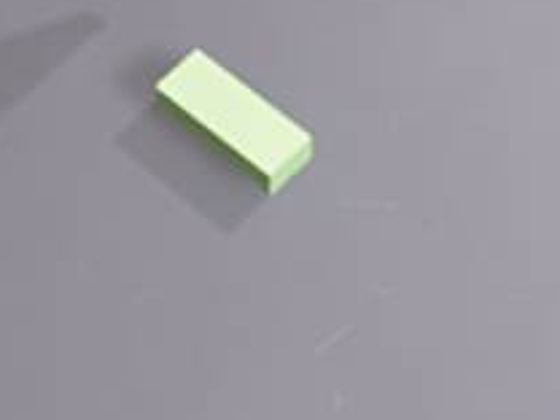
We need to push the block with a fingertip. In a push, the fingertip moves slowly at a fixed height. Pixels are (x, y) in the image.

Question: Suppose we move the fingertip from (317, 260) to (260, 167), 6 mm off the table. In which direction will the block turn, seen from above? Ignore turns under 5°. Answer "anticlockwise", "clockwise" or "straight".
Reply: straight
